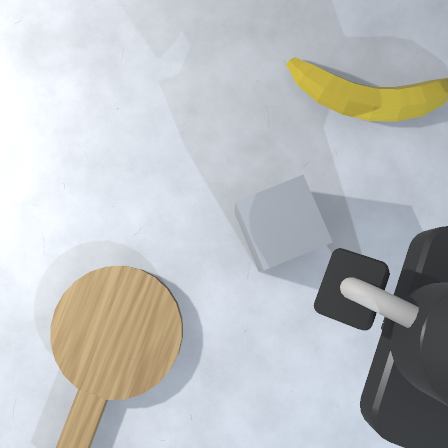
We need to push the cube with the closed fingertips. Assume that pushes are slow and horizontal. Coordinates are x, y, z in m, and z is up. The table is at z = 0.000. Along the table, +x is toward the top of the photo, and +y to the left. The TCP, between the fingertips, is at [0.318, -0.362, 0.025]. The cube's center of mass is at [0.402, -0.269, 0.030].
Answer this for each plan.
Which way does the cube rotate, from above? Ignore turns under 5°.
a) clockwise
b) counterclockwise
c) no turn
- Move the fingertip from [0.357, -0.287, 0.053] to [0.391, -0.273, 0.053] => c
